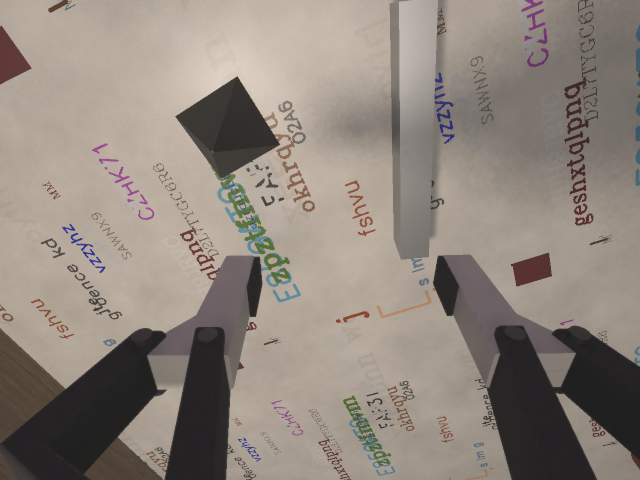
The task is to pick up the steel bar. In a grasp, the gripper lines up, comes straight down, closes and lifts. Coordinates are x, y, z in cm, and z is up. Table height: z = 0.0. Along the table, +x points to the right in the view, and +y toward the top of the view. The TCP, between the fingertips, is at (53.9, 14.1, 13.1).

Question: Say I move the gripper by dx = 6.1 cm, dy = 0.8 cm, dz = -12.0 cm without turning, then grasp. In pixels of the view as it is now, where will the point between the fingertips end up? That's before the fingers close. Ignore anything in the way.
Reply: (437, 142)

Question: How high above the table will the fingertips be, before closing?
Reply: 1.1 cm

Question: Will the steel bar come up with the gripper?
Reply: Yes

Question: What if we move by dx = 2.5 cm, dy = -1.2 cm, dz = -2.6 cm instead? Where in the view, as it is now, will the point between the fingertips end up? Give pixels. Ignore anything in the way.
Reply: (404, 259)

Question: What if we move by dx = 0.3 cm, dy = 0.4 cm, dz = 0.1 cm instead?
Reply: (357, 259)

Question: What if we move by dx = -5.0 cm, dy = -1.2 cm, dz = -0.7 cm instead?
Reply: (206, 288)
